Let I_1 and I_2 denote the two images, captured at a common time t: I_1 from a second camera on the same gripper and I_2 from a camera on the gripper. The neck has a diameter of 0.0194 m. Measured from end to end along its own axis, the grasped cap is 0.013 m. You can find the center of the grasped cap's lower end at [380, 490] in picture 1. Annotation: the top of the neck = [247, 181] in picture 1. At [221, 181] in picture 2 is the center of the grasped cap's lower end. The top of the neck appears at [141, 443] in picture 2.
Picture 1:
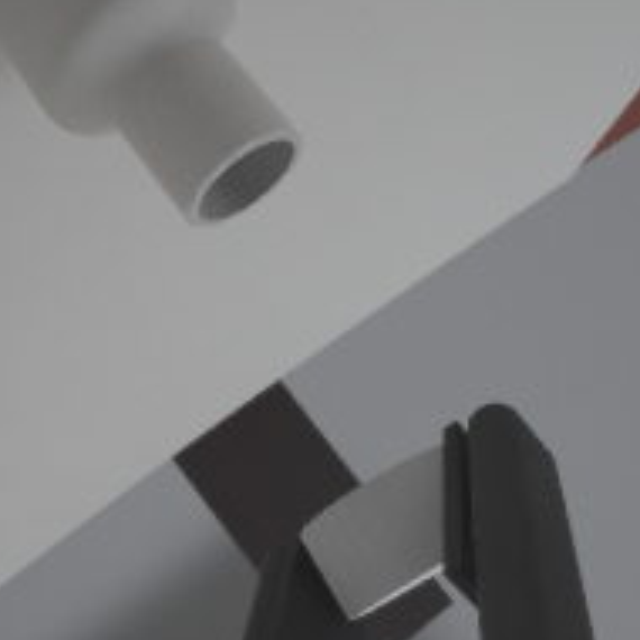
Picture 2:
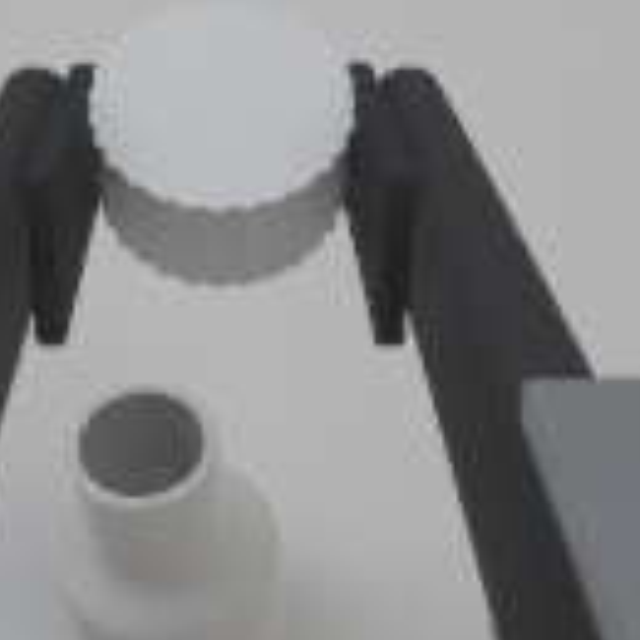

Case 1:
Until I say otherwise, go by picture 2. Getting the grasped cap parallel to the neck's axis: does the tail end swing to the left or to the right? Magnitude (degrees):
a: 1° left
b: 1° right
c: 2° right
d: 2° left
d
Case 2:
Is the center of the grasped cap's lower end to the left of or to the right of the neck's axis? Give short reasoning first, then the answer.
Leading end at [221, 181], neck at [141, 443]
Gap along the axis ≈ 43.3 mm
Pushed straight on, it lands at [244, 426]
Its miss has a component of 104.6 px to the right
Scale that way ≈ 8.01 px/mm
Offset = 104.6 / 8.01 = 13.1 mm
Final answer: right
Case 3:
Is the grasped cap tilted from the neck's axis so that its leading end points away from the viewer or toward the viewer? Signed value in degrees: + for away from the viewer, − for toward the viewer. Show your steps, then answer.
If it were straight, the grasped cap would be seen about 45° from end-on
It's seen about 35° from end-on
Its tail end leans 45 - 35 = 10° toward the viewer, so its leading end points away from the viewer
Final answer: 10
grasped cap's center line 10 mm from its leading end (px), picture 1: [418, 554]
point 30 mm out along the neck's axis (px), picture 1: [384, 353]
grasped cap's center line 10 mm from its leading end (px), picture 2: [221, 119]
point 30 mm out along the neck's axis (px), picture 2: [109, 288]
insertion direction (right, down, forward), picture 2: [0.06, 0.73, 0.68]
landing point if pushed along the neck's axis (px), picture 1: [191, 245]
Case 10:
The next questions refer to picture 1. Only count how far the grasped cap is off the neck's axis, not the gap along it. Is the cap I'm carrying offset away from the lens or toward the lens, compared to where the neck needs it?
It's offset away from the lens.
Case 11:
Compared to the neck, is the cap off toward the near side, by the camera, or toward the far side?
Toward the far side, 6.3 mm.
